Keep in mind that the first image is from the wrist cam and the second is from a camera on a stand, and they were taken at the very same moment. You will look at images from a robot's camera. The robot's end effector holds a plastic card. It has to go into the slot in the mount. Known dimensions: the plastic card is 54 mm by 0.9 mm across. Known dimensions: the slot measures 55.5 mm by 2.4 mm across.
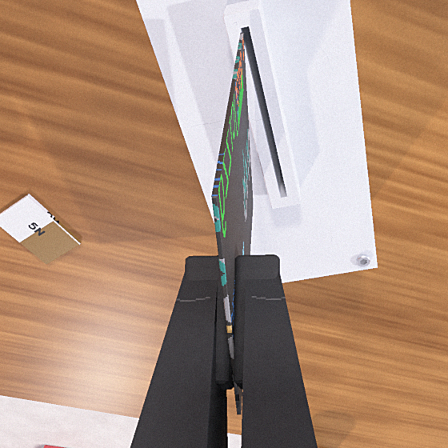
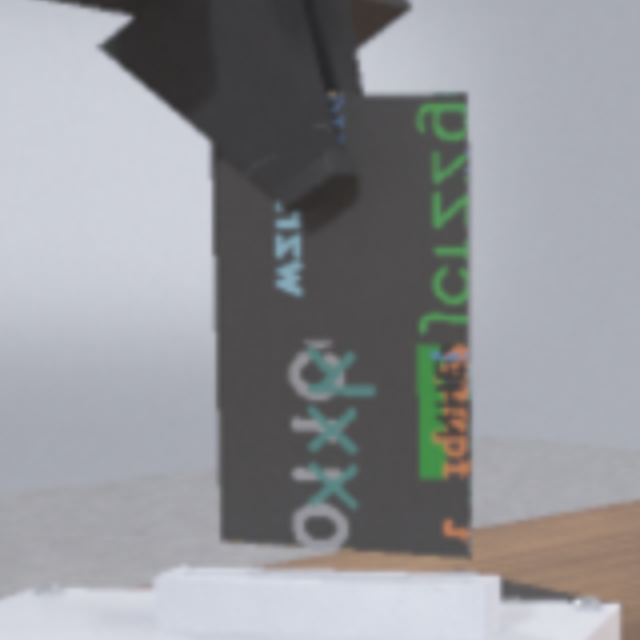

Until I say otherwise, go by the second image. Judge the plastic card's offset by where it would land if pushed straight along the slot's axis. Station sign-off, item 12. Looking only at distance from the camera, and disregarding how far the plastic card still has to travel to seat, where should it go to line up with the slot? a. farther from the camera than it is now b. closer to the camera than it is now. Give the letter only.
b
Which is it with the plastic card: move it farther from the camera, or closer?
Move it closer to the camera, 5.0 mm.
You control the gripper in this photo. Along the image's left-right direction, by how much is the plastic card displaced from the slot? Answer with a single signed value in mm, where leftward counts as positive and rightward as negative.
-3.0 mm
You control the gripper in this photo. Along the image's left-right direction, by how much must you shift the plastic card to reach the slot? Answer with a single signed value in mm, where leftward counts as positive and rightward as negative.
+3.0 mm
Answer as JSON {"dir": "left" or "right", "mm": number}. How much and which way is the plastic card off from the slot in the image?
{"dir": "right", "mm": 3.0}
